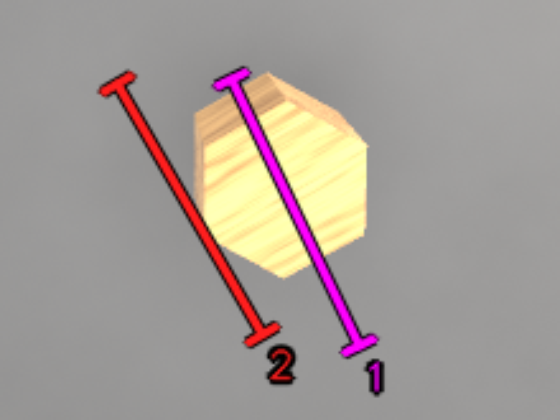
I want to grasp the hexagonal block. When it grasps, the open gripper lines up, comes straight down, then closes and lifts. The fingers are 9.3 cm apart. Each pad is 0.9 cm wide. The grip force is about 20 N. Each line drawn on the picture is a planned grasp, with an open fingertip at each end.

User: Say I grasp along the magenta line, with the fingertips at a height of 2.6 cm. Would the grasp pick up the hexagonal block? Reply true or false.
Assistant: true
